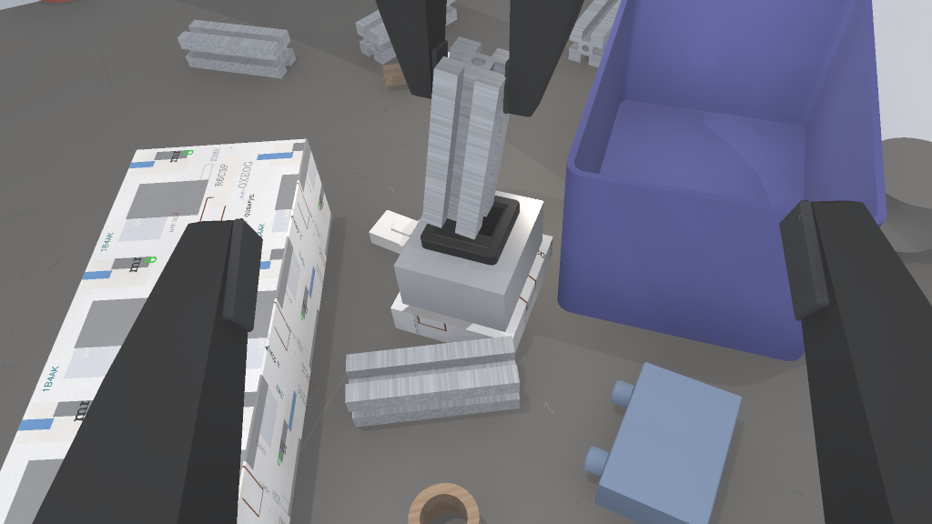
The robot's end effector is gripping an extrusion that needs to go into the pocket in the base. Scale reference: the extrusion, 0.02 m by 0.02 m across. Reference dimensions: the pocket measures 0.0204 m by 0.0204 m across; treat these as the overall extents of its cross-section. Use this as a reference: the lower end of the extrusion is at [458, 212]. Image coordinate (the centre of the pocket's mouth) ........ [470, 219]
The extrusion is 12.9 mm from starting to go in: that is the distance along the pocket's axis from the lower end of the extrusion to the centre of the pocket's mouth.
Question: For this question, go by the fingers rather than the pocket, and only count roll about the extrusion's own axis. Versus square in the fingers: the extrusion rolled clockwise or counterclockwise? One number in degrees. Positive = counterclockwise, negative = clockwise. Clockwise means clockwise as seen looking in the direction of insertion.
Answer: 0
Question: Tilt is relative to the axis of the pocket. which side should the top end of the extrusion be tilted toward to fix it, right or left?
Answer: left
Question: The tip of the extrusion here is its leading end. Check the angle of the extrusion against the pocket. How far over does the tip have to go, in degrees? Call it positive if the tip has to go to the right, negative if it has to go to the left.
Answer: +10°
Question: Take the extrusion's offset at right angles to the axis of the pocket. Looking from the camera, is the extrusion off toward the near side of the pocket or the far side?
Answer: Near side
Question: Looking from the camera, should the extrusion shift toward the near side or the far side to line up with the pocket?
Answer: Far side
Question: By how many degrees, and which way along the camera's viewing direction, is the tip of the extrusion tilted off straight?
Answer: 2° toward the camera
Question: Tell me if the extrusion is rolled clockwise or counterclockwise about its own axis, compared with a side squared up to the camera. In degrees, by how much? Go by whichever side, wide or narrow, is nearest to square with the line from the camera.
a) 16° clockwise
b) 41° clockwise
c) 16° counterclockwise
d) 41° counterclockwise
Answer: a
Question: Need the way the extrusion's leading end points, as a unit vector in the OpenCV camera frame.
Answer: [-0.10, 0.66, 0.75]
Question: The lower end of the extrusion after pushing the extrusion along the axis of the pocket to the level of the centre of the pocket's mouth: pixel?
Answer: [460, 236]
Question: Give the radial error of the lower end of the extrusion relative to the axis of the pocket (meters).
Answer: 0.0093
